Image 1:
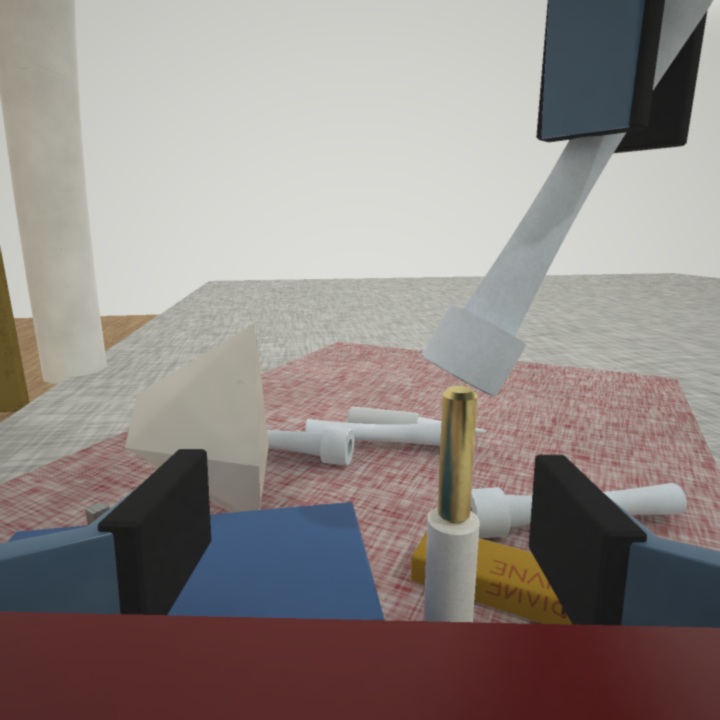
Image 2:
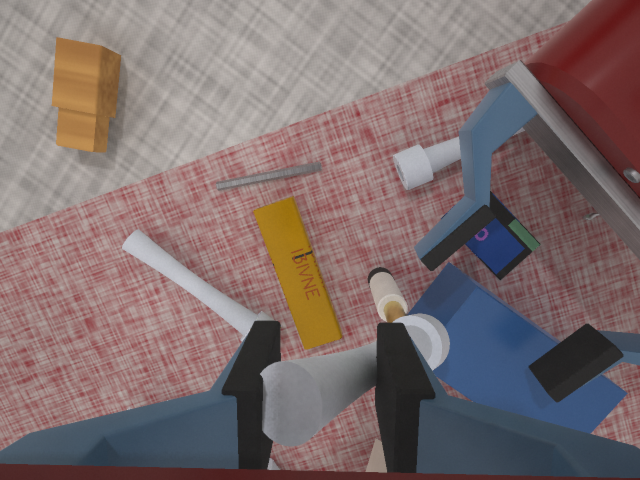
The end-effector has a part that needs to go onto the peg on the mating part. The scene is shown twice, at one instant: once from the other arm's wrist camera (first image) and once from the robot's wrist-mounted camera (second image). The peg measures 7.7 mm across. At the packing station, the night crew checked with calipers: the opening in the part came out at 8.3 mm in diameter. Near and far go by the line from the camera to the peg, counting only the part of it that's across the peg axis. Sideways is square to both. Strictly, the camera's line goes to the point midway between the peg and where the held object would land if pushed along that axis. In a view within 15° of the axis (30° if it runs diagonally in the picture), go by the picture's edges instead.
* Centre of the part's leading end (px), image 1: (457, 376)
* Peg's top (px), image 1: (460, 389)
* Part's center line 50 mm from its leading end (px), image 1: (584, 158)
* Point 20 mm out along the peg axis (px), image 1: (465, 299)
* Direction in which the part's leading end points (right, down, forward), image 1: [-0.48, 0.87, 0.11]
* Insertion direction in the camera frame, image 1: [0.00, 0.97, 0.26]
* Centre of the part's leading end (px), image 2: (421, 341)
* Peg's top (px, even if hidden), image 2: (406, 341)
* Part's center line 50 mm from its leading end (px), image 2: (366, 366)
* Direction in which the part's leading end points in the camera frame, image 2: [0.45, 0.10, 0.89]
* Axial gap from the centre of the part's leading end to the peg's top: 4.4 mm
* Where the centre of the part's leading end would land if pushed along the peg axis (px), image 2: (418, 336)
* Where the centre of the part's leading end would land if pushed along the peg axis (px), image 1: (456, 395)
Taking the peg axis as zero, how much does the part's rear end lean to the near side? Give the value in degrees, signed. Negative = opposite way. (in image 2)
25.4
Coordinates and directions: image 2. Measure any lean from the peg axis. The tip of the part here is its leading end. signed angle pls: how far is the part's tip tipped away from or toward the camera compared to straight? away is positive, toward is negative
+25.4°
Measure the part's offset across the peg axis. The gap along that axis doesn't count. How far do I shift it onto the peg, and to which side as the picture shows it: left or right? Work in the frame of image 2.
4.5 mm to the left
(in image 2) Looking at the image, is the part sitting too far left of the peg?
No
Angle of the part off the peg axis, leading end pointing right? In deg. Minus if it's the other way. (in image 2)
15.9
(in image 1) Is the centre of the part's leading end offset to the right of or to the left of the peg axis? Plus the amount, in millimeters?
Left, 0.7 mm
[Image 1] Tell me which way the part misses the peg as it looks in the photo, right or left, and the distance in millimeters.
Left, 0.7 millimeters
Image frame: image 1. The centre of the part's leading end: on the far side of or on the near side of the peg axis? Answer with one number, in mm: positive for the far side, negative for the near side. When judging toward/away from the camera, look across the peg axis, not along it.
-4.4
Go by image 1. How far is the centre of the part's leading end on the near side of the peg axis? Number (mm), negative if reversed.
4.4
